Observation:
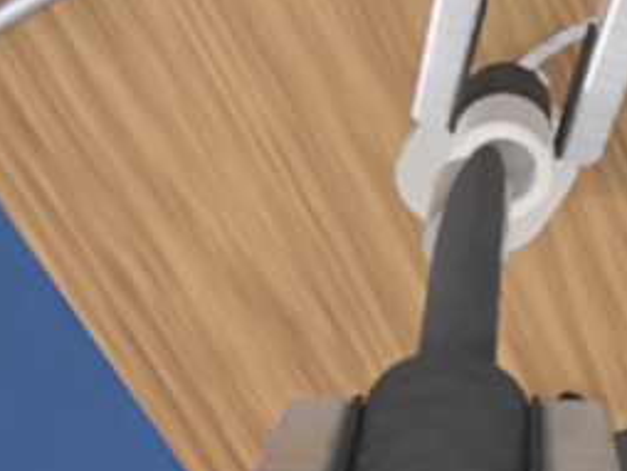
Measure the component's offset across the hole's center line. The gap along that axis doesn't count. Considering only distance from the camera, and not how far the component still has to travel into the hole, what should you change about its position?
Move it farther from the camera

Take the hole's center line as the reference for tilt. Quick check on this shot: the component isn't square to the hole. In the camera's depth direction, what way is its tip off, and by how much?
Toward the camera, 2.8°

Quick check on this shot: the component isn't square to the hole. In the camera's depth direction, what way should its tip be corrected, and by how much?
Away from the camera, 2.8°

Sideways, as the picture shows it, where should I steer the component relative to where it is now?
Further right

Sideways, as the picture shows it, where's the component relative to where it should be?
Too far left
